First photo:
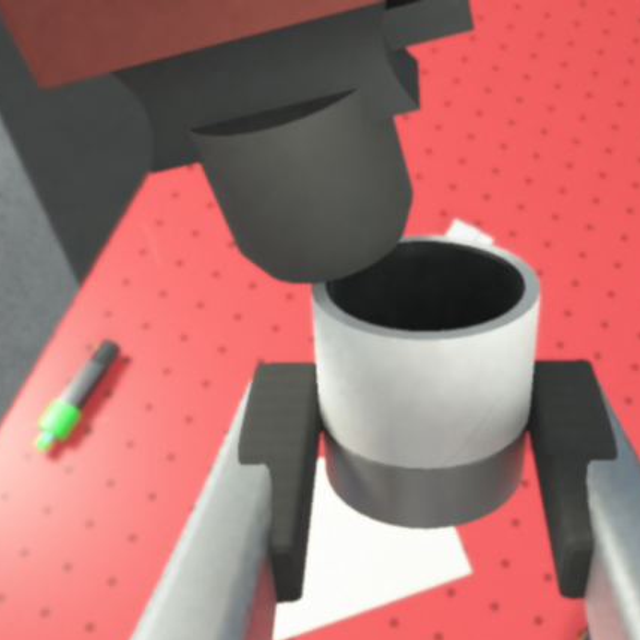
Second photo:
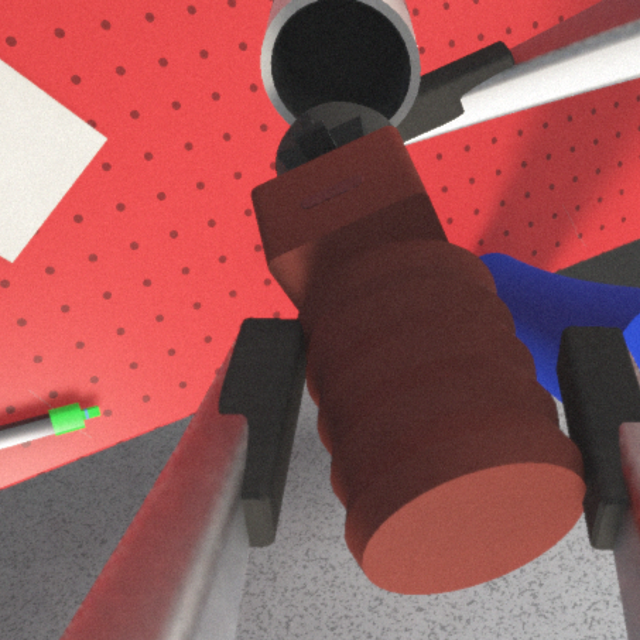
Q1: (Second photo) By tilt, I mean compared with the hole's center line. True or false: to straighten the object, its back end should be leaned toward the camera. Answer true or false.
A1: true
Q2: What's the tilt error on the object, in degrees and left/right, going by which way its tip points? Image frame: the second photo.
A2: 12° left
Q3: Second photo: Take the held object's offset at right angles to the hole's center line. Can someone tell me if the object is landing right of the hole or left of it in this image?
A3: It's landing left of it.
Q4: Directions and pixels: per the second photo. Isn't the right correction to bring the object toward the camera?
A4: Yes
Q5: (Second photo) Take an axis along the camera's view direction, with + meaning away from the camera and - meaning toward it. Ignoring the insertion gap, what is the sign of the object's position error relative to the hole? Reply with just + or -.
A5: +
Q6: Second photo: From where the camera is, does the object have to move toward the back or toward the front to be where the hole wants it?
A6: front
